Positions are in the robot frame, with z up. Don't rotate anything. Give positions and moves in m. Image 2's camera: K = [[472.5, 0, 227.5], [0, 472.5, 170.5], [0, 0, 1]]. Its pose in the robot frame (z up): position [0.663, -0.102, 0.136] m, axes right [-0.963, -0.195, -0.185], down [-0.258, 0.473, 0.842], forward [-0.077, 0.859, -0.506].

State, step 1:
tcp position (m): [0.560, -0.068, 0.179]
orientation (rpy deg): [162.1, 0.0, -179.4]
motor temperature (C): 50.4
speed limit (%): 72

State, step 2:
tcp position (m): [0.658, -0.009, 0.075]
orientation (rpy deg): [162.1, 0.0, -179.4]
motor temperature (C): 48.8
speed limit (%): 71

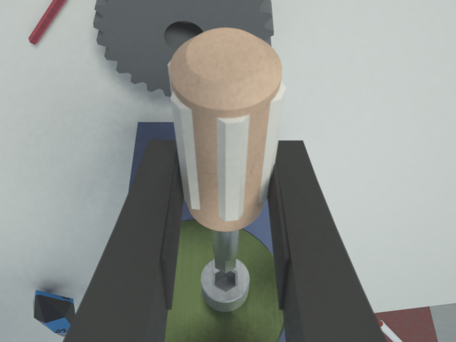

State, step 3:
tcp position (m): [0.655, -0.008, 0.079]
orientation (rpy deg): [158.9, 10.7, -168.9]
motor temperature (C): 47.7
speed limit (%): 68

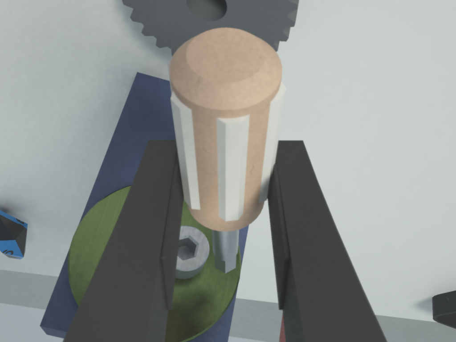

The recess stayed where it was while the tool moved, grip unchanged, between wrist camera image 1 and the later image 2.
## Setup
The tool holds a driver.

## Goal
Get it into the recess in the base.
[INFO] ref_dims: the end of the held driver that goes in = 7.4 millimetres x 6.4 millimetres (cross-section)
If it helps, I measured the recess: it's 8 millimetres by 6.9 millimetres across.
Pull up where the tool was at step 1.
[0.560, -0.068, 0.179]
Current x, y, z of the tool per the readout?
[0.655, -0.008, 0.079]
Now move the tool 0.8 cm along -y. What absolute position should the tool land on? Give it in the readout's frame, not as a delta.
[0.655, -0.016, 0.079]
